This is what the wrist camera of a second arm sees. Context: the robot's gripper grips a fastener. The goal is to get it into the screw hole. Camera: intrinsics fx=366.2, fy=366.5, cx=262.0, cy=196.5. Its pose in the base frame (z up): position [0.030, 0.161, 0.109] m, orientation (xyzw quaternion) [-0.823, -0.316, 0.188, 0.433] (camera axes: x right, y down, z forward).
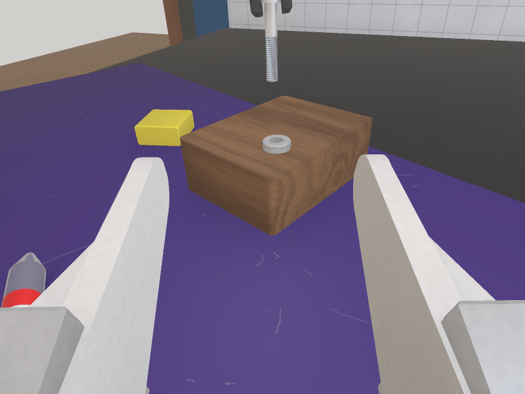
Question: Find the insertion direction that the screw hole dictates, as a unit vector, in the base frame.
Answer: [0.00, 0.00, -1.00]
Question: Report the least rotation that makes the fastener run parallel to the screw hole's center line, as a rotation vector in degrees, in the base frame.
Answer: [0, 0, 0]
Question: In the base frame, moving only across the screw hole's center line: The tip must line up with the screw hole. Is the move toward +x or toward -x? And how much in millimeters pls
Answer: 0 mm
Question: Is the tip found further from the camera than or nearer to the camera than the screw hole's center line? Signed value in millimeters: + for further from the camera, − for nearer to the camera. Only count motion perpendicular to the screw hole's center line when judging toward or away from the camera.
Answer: -1
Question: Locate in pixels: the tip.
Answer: (272, 80)
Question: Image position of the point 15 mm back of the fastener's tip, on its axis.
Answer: (271, 43)
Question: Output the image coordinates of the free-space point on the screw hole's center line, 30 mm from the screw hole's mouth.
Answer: (275, 76)
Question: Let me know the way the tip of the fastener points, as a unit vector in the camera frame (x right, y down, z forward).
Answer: [0.04, 0.83, 0.55]
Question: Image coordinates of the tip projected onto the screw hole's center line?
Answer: (275, 79)
